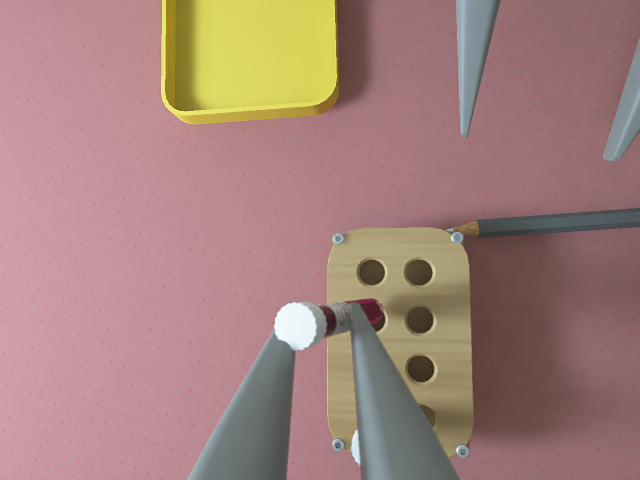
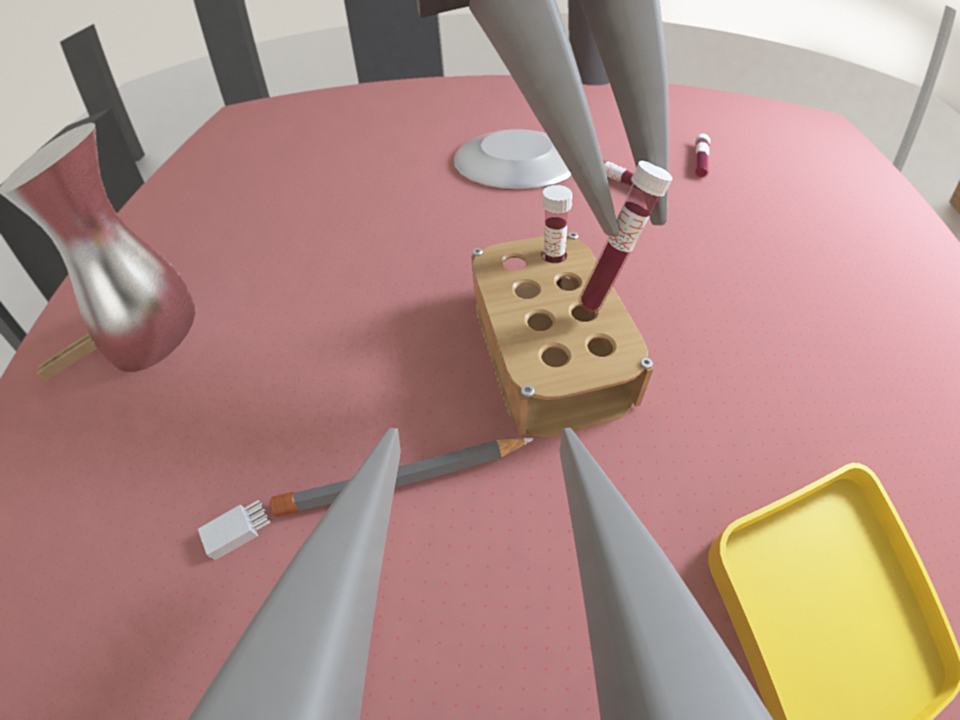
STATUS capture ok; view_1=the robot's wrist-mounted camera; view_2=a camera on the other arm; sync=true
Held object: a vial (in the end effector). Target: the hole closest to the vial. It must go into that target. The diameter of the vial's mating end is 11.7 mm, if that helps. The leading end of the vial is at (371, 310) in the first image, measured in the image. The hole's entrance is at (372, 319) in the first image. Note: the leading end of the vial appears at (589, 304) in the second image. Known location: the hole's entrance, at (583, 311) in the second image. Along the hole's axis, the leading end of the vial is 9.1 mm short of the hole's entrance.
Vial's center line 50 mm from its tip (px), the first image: (325, 320)
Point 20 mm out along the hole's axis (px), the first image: (371, 323)
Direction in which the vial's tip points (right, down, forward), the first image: [0.43, 0.08, 0.90]
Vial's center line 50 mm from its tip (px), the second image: (633, 216)
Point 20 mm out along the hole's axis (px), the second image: (587, 280)
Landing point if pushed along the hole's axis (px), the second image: (587, 317)
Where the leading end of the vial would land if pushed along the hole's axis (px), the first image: (372, 309)
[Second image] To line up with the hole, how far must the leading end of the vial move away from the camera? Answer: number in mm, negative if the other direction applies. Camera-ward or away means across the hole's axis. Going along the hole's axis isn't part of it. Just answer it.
4.2
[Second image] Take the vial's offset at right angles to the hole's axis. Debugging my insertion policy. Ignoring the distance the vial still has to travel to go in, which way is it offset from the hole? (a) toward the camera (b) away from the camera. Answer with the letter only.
a
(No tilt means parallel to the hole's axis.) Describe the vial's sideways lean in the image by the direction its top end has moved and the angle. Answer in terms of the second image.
Right, 15°
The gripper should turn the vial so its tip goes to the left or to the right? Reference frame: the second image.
So the tip goes to the right.
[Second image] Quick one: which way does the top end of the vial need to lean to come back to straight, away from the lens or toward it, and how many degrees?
Toward the lens, 9°
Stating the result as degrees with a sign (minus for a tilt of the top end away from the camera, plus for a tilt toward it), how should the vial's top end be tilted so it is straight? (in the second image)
+9°
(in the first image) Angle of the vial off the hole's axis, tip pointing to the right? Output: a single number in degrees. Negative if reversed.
18
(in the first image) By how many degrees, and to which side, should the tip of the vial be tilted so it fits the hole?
18° to the left
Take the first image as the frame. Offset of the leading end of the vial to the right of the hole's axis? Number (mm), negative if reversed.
0.0
